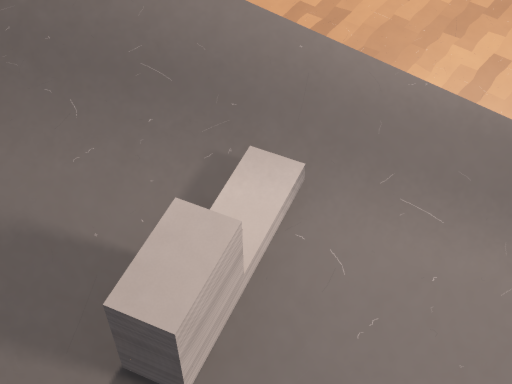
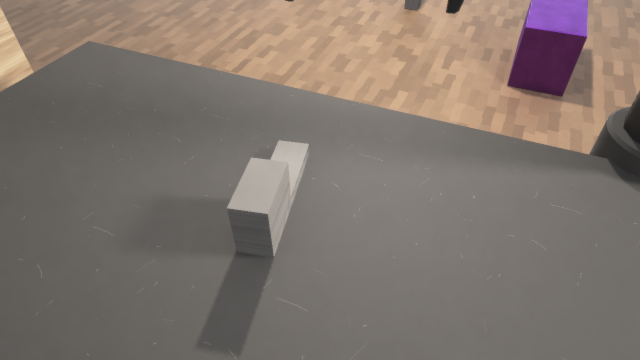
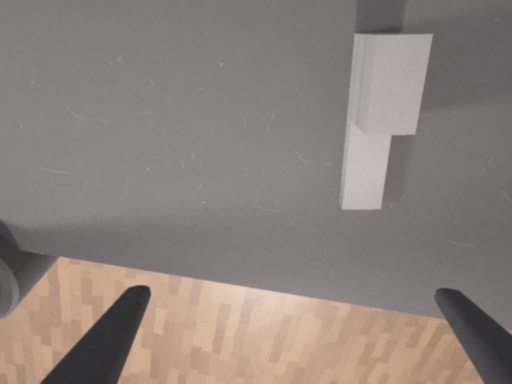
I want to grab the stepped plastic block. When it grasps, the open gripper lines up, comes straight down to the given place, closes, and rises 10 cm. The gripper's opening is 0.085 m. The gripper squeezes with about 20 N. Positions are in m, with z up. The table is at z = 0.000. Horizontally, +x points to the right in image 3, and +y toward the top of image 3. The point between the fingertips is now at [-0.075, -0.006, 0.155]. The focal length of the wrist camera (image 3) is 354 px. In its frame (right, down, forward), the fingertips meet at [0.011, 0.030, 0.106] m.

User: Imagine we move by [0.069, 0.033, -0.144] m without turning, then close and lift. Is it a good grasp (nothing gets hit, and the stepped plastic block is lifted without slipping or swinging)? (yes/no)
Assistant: yes

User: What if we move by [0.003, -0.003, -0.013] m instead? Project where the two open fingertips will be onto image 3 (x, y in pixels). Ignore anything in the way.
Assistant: [170, 271] and [423, 274]

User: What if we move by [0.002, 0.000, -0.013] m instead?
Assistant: [168, 264] and [424, 267]

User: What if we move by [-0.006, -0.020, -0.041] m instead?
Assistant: [170, 264] and [368, 266]
